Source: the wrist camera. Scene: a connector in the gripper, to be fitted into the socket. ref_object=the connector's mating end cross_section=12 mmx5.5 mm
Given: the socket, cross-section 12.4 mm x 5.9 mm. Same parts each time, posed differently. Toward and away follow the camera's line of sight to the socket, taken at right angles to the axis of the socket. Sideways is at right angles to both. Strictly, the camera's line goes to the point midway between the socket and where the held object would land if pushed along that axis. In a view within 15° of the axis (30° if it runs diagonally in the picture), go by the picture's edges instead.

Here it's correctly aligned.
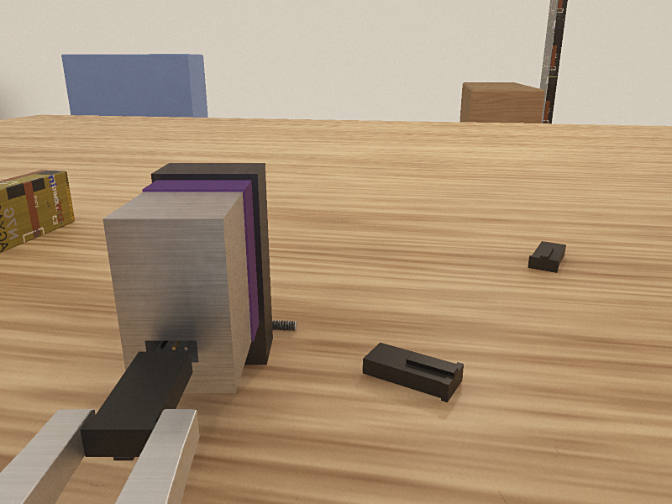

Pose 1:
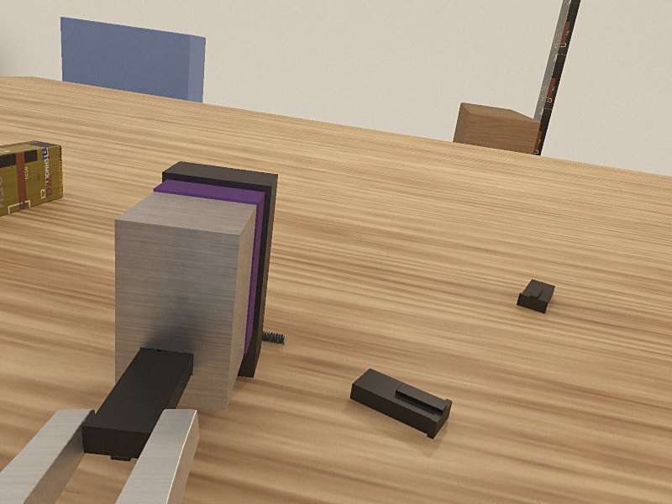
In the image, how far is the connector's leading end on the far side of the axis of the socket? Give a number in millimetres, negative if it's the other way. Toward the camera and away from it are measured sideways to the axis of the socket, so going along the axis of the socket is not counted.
-0.1

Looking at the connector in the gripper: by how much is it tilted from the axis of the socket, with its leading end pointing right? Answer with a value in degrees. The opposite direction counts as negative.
0

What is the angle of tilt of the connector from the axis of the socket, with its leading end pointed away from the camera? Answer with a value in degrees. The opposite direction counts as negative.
0

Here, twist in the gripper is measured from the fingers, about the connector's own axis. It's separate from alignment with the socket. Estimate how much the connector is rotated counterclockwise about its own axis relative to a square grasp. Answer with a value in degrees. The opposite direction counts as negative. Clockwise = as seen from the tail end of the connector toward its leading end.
-8

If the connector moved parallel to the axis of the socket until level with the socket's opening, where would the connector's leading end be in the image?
(166, 361)

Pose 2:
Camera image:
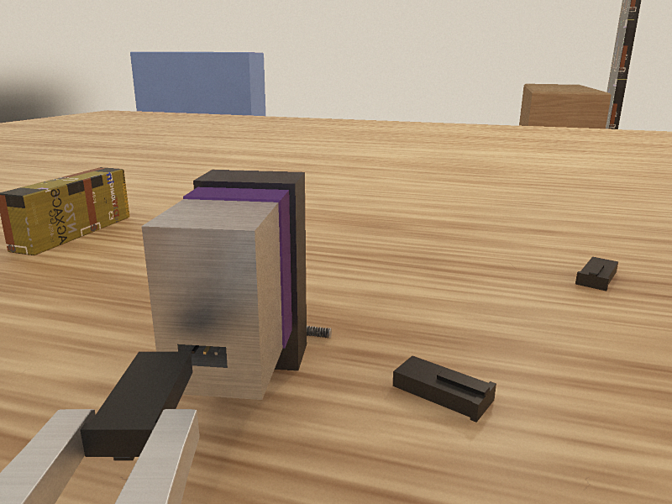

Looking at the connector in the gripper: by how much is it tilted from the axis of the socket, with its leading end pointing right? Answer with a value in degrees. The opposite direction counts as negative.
-5

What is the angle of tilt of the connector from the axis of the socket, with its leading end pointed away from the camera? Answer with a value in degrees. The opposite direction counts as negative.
+4

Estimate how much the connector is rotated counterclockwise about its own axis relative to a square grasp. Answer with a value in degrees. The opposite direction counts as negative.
0

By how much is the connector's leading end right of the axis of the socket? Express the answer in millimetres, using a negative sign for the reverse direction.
-6.3

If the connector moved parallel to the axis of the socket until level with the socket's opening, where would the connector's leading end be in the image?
(179, 343)

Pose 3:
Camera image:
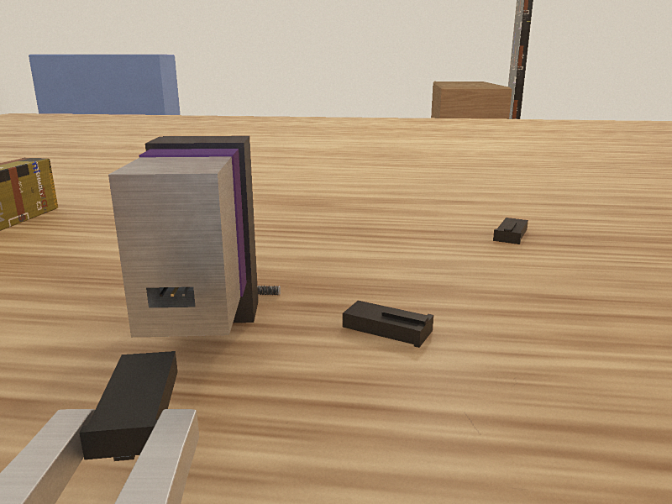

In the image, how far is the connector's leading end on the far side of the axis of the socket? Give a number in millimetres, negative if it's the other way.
+6.0

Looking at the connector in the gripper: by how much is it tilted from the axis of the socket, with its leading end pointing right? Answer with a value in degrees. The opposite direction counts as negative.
-4

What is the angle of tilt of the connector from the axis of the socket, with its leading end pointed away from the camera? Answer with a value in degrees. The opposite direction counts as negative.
+3

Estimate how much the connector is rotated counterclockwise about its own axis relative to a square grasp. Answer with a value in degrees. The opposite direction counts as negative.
0

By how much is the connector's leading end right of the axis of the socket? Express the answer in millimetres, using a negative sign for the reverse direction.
+3.3

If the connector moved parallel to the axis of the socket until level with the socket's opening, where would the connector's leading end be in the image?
(172, 320)

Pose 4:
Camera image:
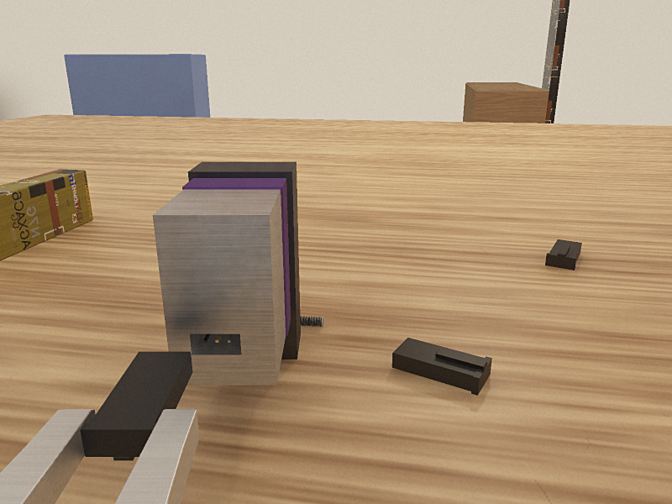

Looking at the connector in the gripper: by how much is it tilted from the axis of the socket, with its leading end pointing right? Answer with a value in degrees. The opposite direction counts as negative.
0

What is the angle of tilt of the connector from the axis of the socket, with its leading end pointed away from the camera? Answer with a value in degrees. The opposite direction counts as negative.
0

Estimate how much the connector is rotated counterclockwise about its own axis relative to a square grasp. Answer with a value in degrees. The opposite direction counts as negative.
0

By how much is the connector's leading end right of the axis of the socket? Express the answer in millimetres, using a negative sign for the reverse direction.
-8.7

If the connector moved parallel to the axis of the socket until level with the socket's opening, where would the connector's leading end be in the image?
(176, 343)

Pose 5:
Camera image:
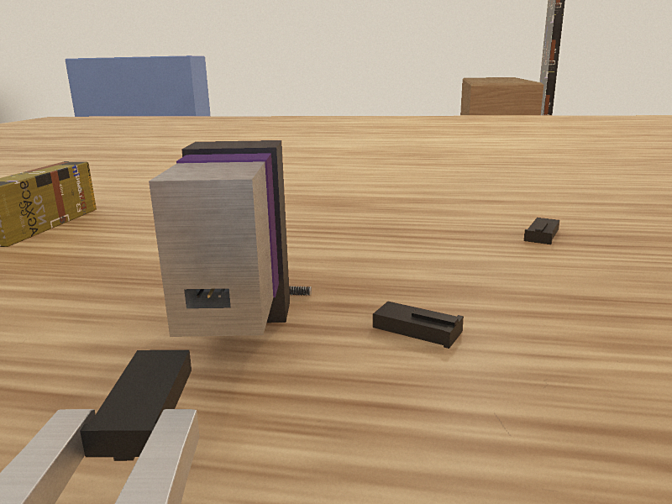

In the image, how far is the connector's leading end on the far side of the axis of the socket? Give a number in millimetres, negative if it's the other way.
+5.3

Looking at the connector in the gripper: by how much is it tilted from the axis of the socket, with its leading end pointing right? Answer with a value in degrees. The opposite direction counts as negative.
-1

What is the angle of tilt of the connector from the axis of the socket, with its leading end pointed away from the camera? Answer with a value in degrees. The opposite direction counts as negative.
-1

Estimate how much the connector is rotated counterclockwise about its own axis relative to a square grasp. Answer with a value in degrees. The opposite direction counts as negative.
0

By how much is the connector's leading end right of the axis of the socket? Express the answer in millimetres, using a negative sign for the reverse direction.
-1.8

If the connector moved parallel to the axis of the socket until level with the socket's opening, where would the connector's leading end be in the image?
(193, 310)
